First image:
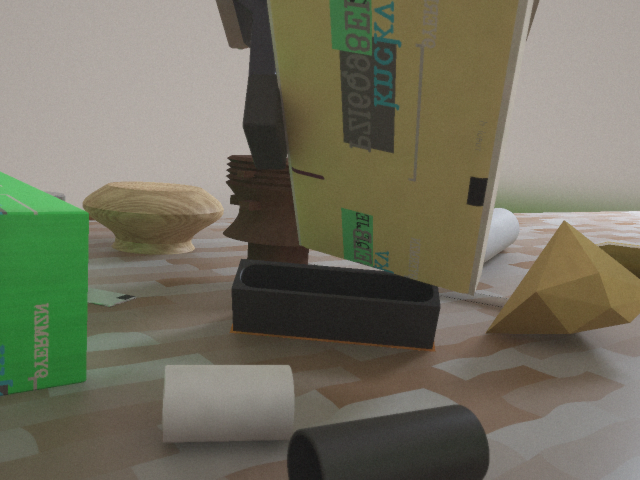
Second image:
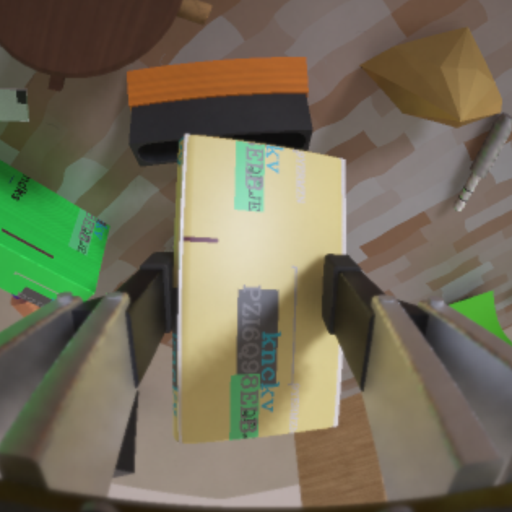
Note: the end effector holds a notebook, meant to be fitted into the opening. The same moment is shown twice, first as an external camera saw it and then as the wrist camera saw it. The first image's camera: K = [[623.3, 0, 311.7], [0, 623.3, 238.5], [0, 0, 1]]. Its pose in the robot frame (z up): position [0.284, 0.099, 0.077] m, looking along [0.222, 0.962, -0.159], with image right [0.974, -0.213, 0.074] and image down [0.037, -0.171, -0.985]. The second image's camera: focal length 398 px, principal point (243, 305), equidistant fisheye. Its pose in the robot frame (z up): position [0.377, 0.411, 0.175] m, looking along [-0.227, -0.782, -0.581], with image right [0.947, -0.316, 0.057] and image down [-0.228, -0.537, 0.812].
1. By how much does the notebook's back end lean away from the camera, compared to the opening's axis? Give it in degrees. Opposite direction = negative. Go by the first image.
-14
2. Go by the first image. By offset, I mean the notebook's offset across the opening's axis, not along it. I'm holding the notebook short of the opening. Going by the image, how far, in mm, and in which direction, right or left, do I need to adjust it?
17.7 mm, left
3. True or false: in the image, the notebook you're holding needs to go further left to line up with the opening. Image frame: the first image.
True
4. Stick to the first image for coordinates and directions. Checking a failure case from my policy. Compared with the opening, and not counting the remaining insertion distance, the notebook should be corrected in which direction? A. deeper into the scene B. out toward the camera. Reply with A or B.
B
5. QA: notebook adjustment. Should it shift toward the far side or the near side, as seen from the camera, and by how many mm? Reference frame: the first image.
Near side, 7.8 mm
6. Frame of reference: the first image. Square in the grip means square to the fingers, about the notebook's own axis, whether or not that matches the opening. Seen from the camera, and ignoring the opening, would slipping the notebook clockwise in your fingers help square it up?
No
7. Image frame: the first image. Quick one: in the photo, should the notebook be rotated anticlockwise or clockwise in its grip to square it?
It should be rotated anticlockwise in its grip.
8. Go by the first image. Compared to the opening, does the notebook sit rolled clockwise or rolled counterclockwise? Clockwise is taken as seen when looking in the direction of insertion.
Clockwise
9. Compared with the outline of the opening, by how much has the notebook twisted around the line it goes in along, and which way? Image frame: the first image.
Clockwise, 20°.
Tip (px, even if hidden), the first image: (385, 258)
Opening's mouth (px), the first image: (336, 281)
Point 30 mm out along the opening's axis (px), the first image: (341, 214)
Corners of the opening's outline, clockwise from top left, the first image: (245, 262), (431, 278), (434, 302), (238, 285)
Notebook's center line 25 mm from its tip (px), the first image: (386, 212)
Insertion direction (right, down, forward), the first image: [-0.04, 0.83, 0.55]
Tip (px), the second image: (265, 149)
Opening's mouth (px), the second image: (221, 146)
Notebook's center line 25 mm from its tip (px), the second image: (264, 207)
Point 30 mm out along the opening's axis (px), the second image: (225, 207)
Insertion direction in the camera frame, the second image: [-0.07, -0.98, 0.20]
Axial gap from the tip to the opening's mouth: 7.6 mm
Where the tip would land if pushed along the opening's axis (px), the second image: (263, 134)
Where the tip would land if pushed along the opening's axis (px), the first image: (383, 274)
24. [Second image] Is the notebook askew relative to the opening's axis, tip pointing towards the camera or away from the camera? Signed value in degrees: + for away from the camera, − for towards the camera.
-14
